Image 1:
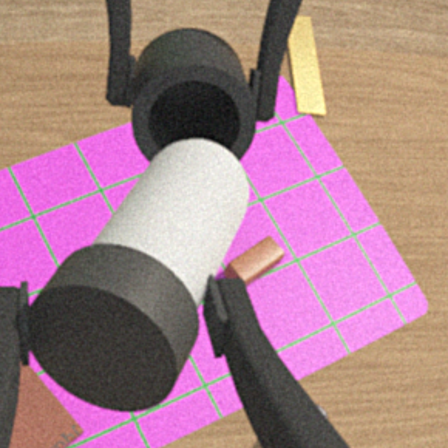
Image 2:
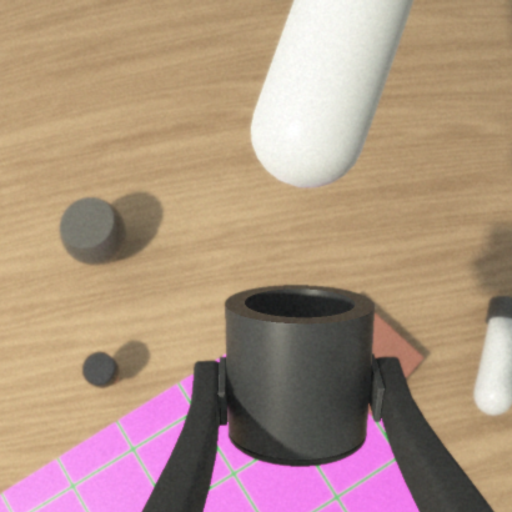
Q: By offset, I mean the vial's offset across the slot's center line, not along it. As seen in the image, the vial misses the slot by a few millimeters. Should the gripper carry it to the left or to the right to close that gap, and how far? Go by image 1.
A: To the left, 2.7 mm
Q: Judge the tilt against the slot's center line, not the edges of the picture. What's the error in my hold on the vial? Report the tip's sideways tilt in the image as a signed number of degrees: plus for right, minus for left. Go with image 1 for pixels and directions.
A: 20.3°
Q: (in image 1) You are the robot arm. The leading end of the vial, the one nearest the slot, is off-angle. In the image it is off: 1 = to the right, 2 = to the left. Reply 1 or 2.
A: 1
